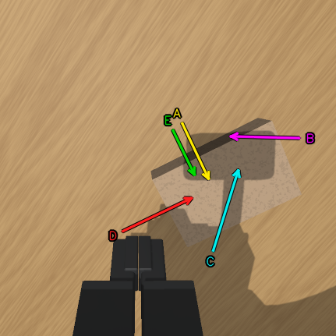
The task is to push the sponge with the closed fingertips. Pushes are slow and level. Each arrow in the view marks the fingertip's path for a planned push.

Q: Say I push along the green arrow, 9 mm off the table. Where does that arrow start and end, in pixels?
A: From (172, 130) to (194, 174)

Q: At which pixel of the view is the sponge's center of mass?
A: (222, 182)

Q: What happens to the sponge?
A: It slides, and turns counterclockwise by about 20° (seen from above).
